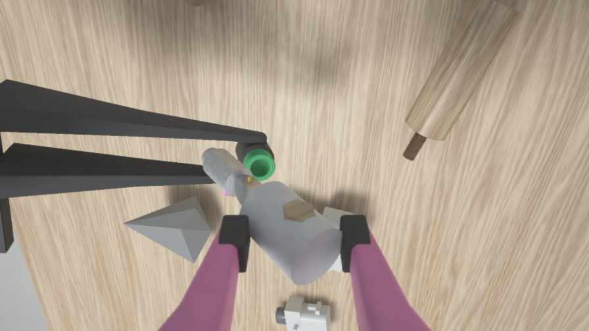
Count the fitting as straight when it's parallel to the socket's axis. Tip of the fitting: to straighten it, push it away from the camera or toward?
Away
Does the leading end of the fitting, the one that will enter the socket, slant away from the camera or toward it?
toward
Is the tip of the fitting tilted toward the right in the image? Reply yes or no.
no
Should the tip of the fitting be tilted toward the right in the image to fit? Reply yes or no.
yes
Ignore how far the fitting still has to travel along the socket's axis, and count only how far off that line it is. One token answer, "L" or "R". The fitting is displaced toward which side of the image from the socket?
L
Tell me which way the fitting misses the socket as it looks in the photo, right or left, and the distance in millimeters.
Left, 19.5 millimeters
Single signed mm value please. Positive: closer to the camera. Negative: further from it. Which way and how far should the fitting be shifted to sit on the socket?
-19.2
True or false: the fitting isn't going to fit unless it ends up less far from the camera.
False
